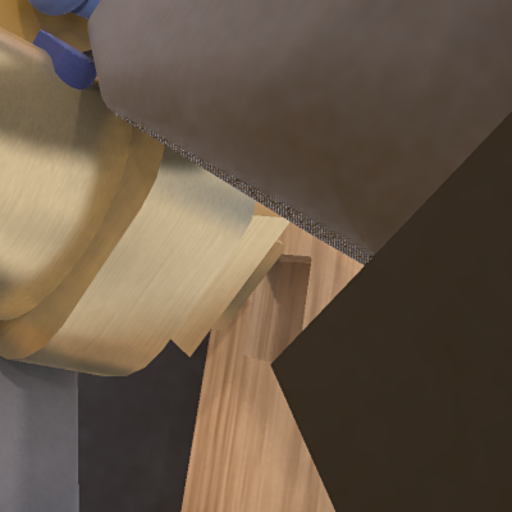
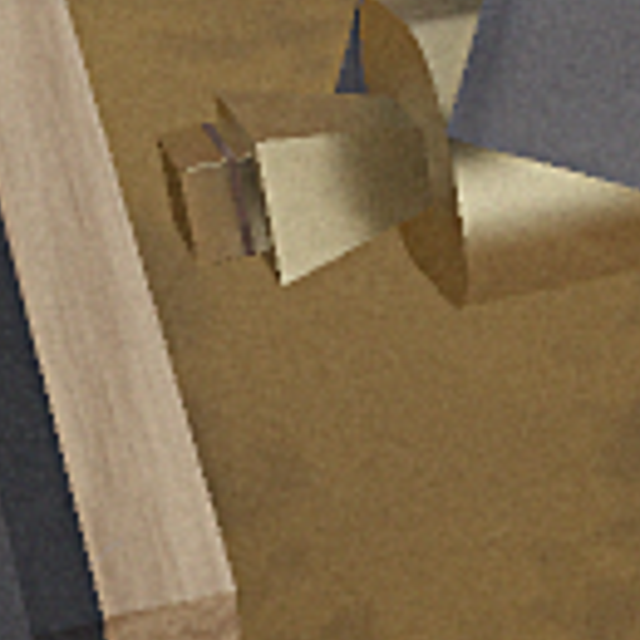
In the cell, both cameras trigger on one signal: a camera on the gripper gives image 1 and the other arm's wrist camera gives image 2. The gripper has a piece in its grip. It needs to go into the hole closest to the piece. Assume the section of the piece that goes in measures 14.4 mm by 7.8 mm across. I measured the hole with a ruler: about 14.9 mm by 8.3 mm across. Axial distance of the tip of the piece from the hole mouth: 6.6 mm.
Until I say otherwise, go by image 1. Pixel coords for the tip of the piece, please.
(237, 272)

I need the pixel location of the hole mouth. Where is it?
(277, 307)

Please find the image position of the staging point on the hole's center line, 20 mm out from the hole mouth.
(180, 276)

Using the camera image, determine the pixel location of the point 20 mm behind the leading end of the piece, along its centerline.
(138, 236)

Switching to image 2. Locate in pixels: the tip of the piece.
(176, 199)

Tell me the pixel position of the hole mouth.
(85, 165)

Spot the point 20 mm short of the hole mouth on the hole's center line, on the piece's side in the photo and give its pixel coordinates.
(330, 120)

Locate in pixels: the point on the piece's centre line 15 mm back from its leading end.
(359, 160)

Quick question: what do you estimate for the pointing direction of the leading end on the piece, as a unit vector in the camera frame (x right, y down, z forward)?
[-0.97, 0.22, -0.13]

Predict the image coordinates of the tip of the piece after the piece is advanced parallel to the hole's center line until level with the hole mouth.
(95, 213)

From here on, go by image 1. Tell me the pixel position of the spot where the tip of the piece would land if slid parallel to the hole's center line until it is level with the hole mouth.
(265, 282)

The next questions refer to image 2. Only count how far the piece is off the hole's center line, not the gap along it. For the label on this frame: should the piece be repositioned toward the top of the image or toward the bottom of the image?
Top

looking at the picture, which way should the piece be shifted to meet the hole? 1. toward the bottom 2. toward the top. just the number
2

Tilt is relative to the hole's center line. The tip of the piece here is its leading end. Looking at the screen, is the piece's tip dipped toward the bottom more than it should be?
Yes

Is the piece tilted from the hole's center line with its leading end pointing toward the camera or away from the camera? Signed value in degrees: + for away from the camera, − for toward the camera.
1.4

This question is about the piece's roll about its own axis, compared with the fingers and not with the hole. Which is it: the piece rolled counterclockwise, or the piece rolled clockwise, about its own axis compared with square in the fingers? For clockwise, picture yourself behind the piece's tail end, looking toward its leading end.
counterclockwise

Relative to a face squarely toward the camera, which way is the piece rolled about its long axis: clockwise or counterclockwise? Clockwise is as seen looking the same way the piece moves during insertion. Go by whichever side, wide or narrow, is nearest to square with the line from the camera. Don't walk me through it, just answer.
counterclockwise

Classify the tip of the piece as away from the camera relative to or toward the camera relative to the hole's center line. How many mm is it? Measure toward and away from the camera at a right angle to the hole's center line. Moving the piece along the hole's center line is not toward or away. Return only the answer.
0.6 mm toward

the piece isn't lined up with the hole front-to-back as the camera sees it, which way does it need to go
back, away from the camera

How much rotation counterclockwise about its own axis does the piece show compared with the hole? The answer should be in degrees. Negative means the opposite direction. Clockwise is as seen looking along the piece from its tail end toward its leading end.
-31.5
